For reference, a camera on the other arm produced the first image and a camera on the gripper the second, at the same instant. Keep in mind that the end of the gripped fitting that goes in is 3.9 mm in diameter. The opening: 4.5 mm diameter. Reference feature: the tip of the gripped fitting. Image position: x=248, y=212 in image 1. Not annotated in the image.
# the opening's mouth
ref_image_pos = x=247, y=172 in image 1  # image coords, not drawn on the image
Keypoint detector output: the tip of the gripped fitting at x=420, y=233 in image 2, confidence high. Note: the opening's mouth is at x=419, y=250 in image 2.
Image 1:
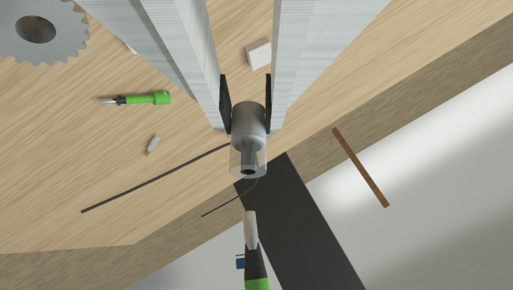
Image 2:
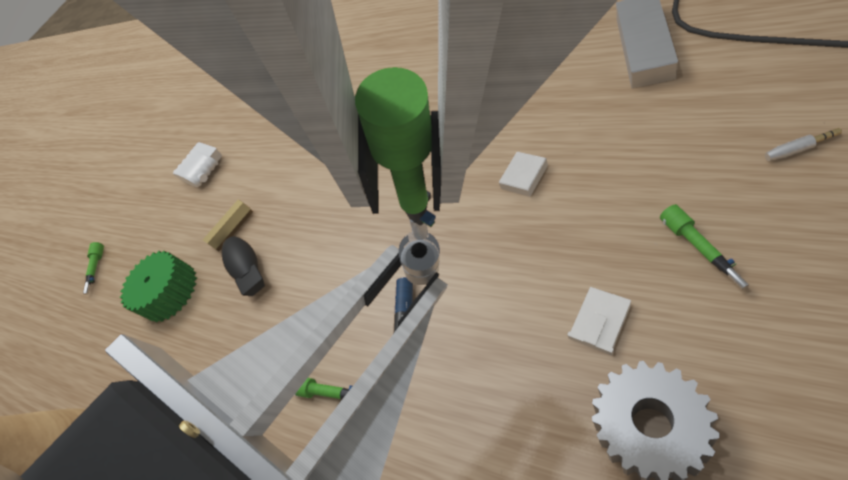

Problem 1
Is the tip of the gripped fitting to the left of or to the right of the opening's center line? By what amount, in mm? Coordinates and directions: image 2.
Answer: right, 0.7 mm

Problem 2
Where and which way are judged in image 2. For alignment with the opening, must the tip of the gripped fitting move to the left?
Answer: yes

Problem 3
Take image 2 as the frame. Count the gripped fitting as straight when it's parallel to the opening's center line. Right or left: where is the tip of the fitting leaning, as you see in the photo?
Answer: right

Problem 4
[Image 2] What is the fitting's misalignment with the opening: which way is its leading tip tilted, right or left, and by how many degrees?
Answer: Right, 3.3 degrees

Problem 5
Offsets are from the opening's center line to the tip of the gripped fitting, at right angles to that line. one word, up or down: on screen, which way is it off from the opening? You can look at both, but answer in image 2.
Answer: up

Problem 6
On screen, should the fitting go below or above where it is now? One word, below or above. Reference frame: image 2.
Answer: below

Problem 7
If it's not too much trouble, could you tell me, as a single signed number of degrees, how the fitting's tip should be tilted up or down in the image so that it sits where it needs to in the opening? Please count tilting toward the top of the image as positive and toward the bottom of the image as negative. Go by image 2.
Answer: +7.0°

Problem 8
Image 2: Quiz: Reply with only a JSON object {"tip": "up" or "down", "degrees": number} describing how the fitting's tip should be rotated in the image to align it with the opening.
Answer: {"tip": "up", "degrees": 7.0}

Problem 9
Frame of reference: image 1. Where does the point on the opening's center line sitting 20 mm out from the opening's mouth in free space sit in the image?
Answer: x=247, y=239

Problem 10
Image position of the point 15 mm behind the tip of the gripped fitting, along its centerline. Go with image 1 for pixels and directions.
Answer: x=254, y=267

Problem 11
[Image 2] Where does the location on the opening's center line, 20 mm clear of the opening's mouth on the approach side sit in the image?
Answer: x=416, y=229

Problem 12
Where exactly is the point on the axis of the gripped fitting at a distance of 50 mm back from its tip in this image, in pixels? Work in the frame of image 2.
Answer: x=393, y=106

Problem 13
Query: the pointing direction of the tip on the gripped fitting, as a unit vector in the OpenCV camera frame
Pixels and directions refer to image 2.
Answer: [0.08, 0.38, 0.92]

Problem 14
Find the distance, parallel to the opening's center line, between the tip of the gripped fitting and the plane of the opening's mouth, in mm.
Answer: 12.0 mm

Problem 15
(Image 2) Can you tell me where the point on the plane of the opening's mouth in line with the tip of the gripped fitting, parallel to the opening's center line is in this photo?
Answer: x=421, y=245

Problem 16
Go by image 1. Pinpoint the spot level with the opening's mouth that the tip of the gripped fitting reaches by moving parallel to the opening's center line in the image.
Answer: x=248, y=173
